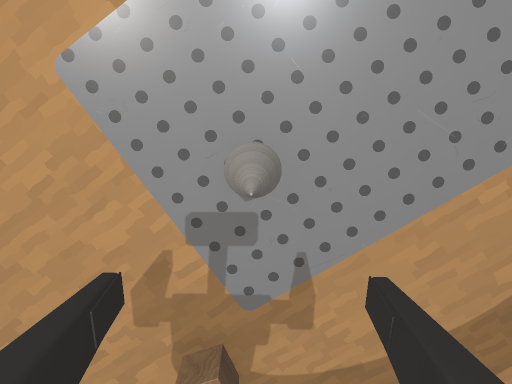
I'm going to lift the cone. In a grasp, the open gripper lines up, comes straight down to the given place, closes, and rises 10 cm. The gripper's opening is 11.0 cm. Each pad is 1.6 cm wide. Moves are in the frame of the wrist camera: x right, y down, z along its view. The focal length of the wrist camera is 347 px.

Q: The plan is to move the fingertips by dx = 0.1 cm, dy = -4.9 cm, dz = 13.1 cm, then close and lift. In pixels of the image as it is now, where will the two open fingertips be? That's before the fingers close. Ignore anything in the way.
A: (185, 185) and (318, 187)

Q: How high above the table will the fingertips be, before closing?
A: 4.0 cm

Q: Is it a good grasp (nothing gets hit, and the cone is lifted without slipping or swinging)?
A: Yes.

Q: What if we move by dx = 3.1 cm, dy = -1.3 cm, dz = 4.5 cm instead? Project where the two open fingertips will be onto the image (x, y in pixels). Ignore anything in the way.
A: (205, 243) and (394, 246)

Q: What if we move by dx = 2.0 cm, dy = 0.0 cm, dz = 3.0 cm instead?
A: (182, 272) and (386, 275)

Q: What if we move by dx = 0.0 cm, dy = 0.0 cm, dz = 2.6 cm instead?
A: (141, 274) and (351, 277)

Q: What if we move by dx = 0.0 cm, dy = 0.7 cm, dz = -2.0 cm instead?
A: (103, 320) and (383, 324)
